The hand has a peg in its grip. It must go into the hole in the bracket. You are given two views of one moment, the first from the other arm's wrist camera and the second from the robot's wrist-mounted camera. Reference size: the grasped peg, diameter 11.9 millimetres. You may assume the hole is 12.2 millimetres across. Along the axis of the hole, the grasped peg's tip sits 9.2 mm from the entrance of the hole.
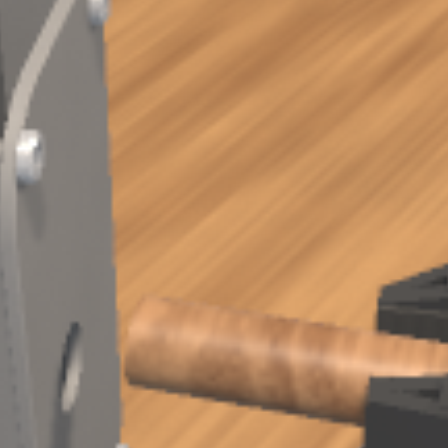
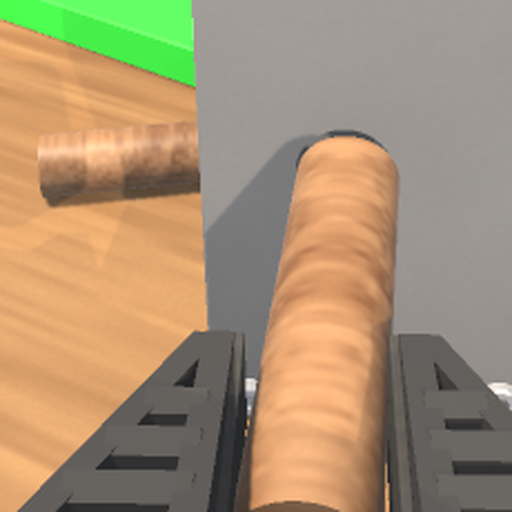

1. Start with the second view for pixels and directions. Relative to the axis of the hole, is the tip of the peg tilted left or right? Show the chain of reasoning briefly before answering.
Tip at (347, 178)
30 mm back along its center line: (323, 388)
If it were straight, that would be at (354, 390)
The difference has a component of 31.0 px left
At about 11.2 px/mm, that's 31.0 / 11.2 = 2.8 mm
Its rear end leans asin(2.8 / 30) = 5° that way, so its tip points right
Final answer: right
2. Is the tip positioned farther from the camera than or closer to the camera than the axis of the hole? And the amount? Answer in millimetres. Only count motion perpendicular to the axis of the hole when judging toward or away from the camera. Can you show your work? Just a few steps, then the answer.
The second view: tip at (347, 178), hole at (343, 169)
The first view: tip at (138, 340), hole at (71, 367)
Let g be the gap along the axis, d the offset away from the second view's camera, and s the offset to the right in the second view
s ≈ 0.5 mm
In the second view it looks 1.1 mm out along the axis: 0.61 g + 0.79 d = 1.1
In the first view it looks 8.2 mm out along the axis: 0.98 g + 0.14 d + 0.15 s = 8.2
Solving: g = 9.1 mm, d = -5.6 mm
Final answer: closer, 5.6 mm
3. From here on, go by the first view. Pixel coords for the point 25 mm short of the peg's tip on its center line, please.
(329, 373)
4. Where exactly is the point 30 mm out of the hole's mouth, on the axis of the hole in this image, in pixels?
(297, 392)
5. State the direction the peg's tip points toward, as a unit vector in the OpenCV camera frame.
[-0.96, -0.16, 0.24]
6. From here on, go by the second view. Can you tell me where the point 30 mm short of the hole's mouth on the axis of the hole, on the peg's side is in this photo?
(348, 356)
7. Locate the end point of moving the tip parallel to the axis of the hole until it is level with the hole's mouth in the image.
(346, 132)
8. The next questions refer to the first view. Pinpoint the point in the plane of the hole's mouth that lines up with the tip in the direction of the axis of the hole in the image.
(69, 332)
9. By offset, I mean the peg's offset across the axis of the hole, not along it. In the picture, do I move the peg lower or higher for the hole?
Move it lower in the picture.
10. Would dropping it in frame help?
Yes
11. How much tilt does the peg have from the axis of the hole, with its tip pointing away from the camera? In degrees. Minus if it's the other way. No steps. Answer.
4
